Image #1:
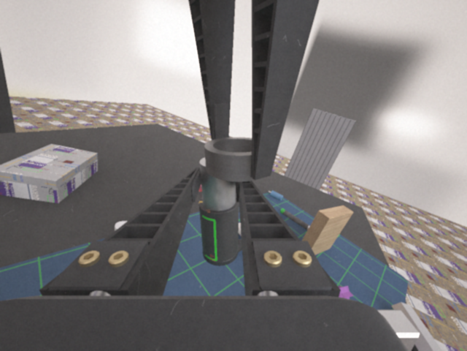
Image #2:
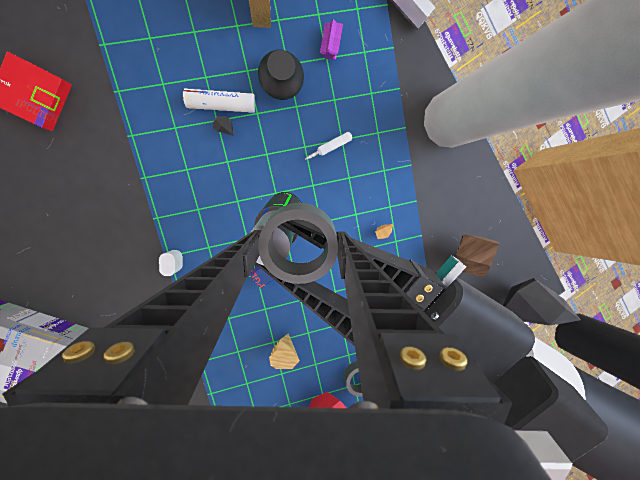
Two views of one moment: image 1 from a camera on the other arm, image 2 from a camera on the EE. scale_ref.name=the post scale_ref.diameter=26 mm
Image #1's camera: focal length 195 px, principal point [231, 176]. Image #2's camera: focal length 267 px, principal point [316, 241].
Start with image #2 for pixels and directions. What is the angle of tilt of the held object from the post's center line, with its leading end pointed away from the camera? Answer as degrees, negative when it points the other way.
0.0
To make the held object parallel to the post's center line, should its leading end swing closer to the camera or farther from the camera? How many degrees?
0.0°
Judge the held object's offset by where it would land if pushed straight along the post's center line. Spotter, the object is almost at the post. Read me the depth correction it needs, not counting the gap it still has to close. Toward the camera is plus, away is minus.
-11.1 mm
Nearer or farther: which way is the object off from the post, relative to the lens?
Nearer
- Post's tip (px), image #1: [217, 161]
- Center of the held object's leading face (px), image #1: [237, 167]
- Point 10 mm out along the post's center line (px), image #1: [217, 147]
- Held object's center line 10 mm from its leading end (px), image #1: [238, 153]
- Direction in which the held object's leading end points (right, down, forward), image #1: [0.00, 0.91, 0.42]
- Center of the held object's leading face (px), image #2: [300, 238]
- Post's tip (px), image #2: [268, 246]
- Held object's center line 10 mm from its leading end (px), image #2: [298, 244]
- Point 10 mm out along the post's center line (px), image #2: [264, 252]
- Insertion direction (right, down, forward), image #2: [0.01, -0.36, 0.93]
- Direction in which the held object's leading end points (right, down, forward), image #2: [0.01, -0.36, 0.93]
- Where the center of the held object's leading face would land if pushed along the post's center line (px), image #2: [300, 238]
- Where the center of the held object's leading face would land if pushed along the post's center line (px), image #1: [237, 168]
